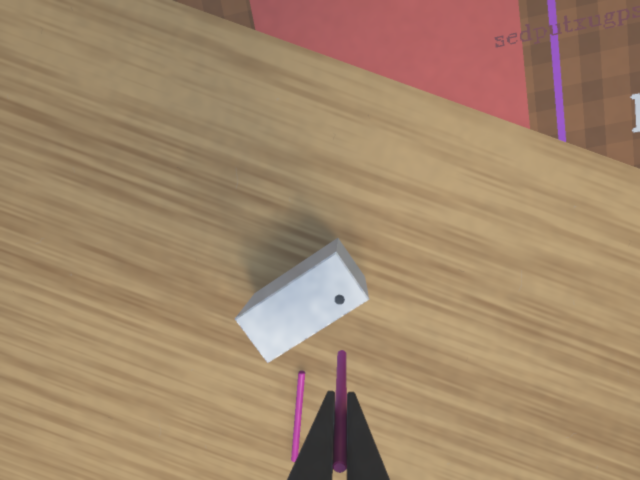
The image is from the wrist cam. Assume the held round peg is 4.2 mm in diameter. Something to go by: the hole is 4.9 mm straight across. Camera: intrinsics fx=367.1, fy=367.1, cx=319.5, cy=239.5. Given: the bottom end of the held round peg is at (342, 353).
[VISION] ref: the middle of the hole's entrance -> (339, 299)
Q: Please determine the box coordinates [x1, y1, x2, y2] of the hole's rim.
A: [334, 294, 344, 304]

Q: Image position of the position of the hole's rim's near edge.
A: (339, 294)

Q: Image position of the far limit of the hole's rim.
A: (339, 304)

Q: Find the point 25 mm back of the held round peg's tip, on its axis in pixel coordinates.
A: (341, 390)

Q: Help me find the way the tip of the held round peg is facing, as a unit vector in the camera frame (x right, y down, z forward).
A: [0.07, -0.26, 0.96]

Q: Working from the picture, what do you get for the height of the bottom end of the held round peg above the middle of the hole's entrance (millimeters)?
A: 9

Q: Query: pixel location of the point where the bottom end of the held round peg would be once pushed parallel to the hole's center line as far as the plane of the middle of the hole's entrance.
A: (342, 345)

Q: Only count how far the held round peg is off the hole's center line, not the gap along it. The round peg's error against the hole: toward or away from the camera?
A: Away

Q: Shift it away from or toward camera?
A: Toward

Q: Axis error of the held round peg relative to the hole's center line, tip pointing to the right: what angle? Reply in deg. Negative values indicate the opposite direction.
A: 0

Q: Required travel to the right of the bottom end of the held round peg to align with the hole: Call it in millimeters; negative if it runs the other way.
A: -2

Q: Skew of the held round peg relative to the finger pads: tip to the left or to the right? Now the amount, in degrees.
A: 0°

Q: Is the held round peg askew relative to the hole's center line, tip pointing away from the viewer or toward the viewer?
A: toward

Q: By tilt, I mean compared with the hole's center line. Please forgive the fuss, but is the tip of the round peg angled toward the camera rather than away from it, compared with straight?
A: Yes
